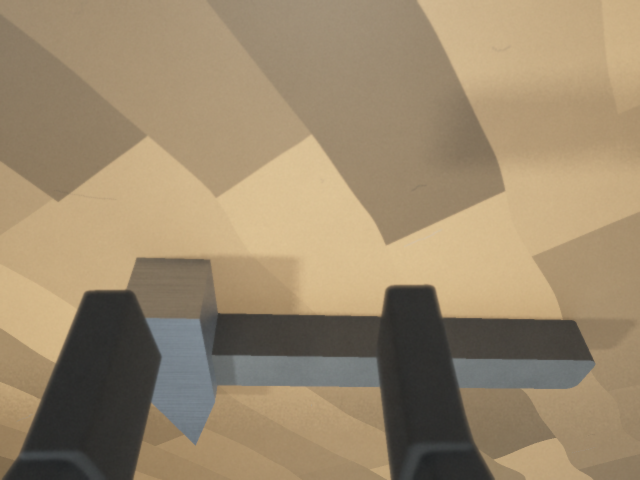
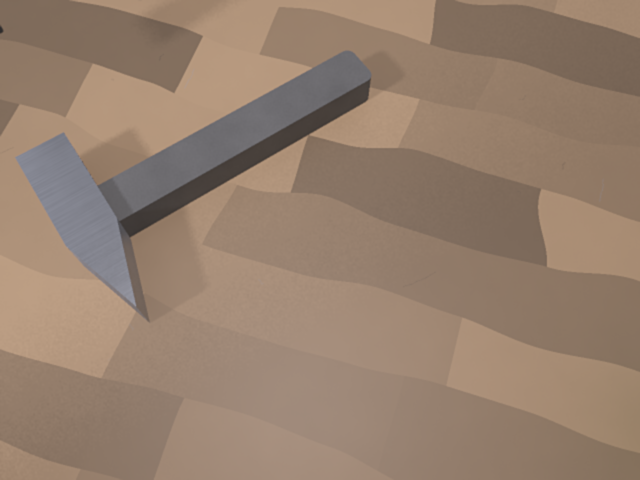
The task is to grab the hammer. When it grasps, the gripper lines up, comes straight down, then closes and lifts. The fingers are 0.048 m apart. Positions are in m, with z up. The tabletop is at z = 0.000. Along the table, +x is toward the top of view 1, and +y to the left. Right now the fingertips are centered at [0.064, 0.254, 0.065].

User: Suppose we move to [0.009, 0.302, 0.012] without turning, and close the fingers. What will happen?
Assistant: It's held firmly, and lifts cleanly.

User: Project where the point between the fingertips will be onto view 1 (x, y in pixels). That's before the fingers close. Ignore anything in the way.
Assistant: [154, 293]

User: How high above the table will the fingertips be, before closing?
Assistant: 0.012 m

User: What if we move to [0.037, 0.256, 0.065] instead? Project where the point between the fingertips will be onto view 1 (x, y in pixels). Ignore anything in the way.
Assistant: [266, 388]

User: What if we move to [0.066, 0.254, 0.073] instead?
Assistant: [262, 352]
